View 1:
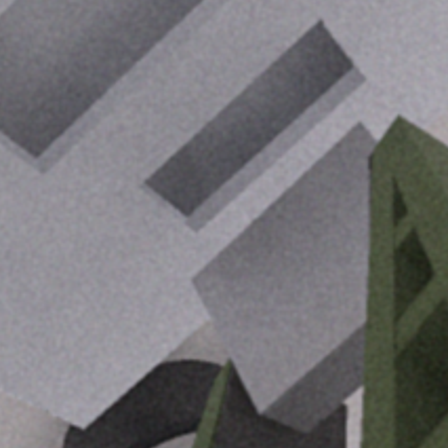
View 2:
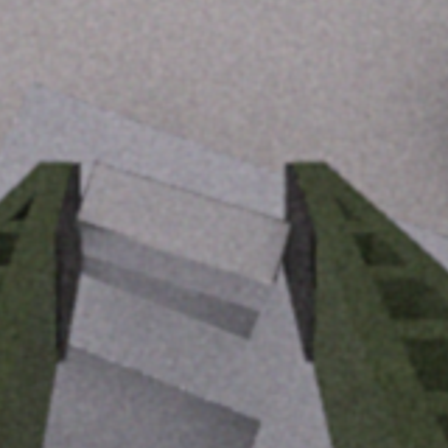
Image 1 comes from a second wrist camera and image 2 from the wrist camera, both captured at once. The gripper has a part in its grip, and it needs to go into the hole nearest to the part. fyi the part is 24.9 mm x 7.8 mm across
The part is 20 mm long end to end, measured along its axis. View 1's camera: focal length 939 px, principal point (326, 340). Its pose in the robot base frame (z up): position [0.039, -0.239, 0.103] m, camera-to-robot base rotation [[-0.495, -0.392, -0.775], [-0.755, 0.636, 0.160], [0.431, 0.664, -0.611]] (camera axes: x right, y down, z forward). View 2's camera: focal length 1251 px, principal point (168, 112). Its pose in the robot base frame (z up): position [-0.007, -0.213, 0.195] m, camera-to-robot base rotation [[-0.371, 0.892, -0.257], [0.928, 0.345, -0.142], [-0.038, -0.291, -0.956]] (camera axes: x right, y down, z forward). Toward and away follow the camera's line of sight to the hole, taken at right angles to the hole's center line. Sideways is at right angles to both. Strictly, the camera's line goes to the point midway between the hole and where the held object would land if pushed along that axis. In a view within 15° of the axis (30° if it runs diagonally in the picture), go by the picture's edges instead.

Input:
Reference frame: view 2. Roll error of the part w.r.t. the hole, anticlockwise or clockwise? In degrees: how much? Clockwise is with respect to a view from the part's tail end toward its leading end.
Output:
4 degrees anticlockwise
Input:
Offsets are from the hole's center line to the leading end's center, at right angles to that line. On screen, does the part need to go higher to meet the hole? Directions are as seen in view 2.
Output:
Yes
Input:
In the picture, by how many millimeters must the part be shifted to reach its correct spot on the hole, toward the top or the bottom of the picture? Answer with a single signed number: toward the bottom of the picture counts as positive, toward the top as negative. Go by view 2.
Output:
-1 mm
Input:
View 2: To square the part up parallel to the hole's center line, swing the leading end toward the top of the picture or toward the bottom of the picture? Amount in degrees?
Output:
1 degree up
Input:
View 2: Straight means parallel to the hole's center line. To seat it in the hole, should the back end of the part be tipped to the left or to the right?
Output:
left
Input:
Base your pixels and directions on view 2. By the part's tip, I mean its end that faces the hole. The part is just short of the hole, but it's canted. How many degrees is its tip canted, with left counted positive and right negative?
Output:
+2°
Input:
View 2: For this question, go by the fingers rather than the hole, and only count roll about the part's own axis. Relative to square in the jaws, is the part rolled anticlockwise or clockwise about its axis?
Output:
clockwise
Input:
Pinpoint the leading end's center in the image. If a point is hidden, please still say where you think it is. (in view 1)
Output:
(292, 216)
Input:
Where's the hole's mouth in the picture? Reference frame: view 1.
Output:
(254, 132)
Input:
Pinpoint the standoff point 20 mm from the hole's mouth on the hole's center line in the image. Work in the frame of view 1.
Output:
(327, 232)
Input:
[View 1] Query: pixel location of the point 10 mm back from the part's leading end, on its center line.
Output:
(331, 276)
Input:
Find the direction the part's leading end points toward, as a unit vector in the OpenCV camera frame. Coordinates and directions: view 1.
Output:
[-0.42, -0.69, 0.58]
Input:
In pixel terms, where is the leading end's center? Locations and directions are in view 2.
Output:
(181, 255)
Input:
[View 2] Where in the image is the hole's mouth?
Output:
(171, 268)
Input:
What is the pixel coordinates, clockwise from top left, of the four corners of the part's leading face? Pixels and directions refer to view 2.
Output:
(103, 200), (279, 256), (262, 312), (84, 255)
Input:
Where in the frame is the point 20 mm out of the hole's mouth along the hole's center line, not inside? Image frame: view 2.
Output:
(166, 241)
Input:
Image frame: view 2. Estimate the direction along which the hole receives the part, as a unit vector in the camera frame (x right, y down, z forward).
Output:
[0.04, 0.29, 0.96]
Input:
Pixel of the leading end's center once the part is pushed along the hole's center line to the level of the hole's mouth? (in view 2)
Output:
(184, 274)
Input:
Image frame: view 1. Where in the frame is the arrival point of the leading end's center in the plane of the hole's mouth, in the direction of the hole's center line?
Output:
(241, 143)
